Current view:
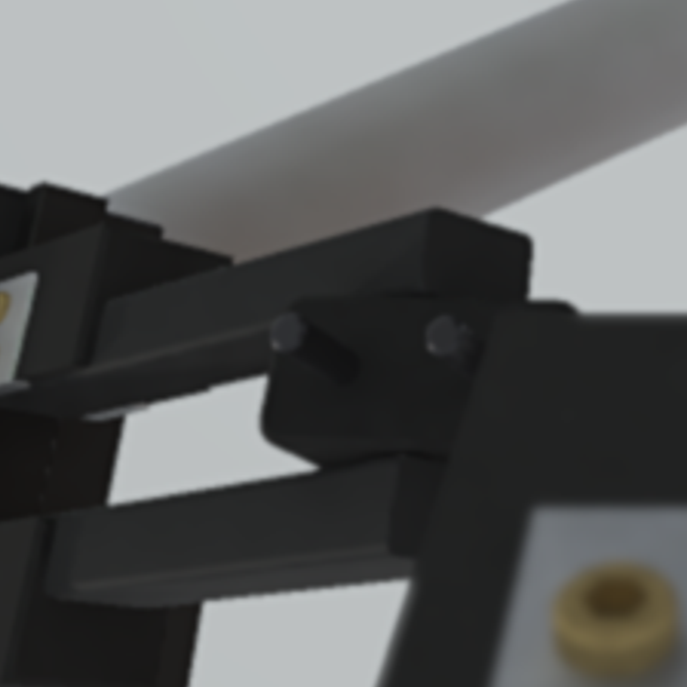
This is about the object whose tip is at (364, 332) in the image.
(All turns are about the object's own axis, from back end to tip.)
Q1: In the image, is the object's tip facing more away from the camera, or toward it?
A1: Toward
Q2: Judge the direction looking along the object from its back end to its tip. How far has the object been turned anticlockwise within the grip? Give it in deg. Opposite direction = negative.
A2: +2
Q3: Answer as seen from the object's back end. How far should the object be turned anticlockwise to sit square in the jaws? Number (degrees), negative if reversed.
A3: -2
